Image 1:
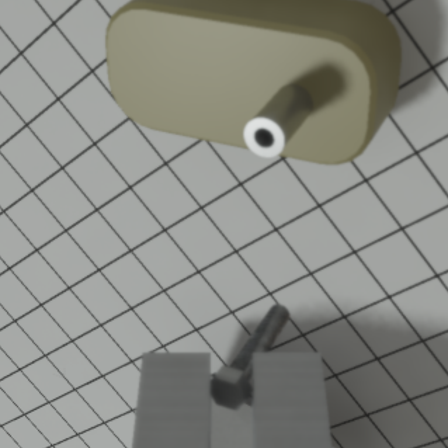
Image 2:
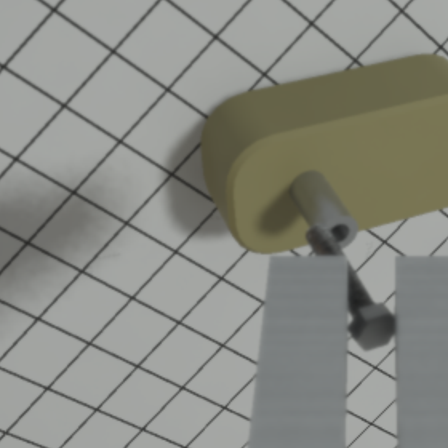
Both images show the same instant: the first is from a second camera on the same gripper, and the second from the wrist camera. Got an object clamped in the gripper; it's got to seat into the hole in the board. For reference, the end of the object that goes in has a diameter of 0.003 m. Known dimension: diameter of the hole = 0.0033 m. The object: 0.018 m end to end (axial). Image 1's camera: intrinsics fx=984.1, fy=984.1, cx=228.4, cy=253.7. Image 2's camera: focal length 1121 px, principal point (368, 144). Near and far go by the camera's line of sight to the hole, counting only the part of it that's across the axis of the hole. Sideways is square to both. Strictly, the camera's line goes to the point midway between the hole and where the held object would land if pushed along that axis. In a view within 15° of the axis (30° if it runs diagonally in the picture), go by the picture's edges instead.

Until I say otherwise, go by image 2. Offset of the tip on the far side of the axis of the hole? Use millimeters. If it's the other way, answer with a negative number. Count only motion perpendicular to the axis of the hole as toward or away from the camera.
-18.0
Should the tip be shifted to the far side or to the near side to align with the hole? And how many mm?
18.0 mm to the far side
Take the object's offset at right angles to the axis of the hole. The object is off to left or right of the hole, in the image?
Left
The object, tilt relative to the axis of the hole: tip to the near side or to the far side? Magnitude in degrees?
2 degrees to the near side
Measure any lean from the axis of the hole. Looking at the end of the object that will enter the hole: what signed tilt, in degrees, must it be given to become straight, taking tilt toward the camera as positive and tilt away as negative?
-2°
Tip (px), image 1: (280, 312)
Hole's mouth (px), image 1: (264, 138)
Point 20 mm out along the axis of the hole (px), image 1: (204, 208)
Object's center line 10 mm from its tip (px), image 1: (251, 355)
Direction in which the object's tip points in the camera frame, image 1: [0.40, -0.49, 0.77]
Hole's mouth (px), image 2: (338, 233)
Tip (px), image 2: (316, 232)
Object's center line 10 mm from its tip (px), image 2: (349, 286)
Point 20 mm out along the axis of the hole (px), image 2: (398, 323)
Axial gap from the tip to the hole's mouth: 17.3 mm
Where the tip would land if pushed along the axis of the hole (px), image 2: (268, 157)
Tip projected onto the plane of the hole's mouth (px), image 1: (323, 244)
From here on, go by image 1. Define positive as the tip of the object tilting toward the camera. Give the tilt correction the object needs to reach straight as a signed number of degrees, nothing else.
2
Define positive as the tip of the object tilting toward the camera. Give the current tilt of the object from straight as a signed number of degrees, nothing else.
-2
